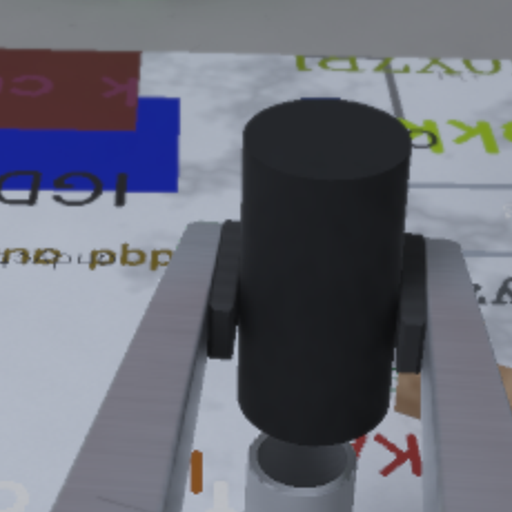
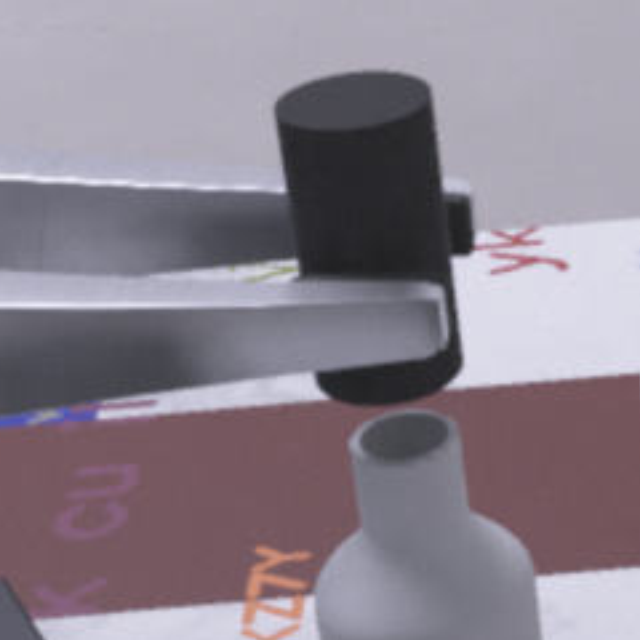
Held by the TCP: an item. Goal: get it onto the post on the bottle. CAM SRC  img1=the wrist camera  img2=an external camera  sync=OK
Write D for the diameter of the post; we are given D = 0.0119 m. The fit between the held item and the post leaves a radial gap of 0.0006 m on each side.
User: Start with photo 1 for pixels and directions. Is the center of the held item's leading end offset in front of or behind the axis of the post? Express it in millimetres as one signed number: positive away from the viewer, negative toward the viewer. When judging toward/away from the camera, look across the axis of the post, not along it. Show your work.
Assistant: Photo 1: bottom at (313, 397), post at (302, 456)
Photo 2: bottom at (389, 371), post at (404, 436)
Let g be the gap along the axis, d the offset away from photo 1's camera, and s the offset to the right in photo 1
s ≈ 0.7 mm
In photo 1 it looks 6.1 mm out along the axis: 0.75 g + 0.66 d = 6.1
In photo 2 it looks -0.6 mm across the axis (right is positive): 0.97 d - 0.22 s = -0.6
Solving: g = 8.5 mm, d = -0.5 mm
Final answer: -0.5

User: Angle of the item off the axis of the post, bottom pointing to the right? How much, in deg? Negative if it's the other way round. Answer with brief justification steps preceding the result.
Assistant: Bottom at (313, 397)
30 mm back along its center line: (326, 147)
If it were straight, that would be at (332, 148)
The difference has a component of 5.3 px to the left
At about 10.61 px/mm, that's 5.3 / 10.61 = 0.5 mm
Its top leans asin(0.5 / 30) = 1° that way, so its bottom points to the right
Final answer: +1
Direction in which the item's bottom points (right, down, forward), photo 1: [-0.04, 0.87, 0.49]
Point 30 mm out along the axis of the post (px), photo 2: (369, 185)
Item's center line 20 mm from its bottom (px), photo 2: (366, 200)
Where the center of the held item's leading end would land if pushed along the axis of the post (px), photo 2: (399, 439)
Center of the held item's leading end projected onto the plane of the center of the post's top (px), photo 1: (308, 459)
